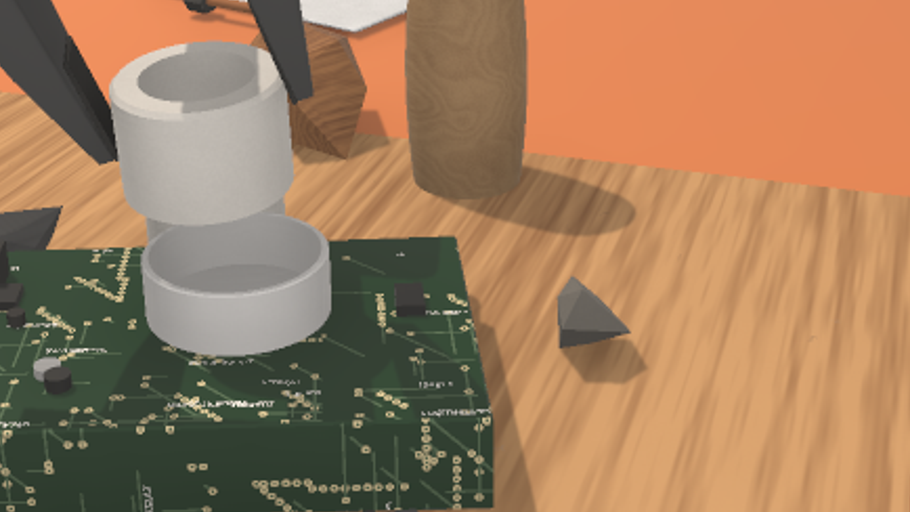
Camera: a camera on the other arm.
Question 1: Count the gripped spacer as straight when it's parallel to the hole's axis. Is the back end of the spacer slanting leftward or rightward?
It slants leftward.
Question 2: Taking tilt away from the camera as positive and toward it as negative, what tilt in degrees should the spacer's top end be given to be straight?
+5°
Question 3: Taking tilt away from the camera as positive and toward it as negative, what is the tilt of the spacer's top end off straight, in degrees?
-5°
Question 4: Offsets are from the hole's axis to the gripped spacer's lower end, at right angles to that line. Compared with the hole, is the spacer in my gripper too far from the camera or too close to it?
It's too far from the camera.
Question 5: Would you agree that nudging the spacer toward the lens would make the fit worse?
No
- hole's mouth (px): (234, 250)
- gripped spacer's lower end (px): (208, 180)
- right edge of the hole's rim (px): (321, 243)
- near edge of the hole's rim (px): (238, 291)
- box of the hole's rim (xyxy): [148, 213, 320, 292]
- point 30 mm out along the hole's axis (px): (225, 124)
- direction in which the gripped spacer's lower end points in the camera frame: [0.09, 0.89, 0.44]
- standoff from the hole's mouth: 13.7 mm
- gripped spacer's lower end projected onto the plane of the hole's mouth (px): (213, 235)
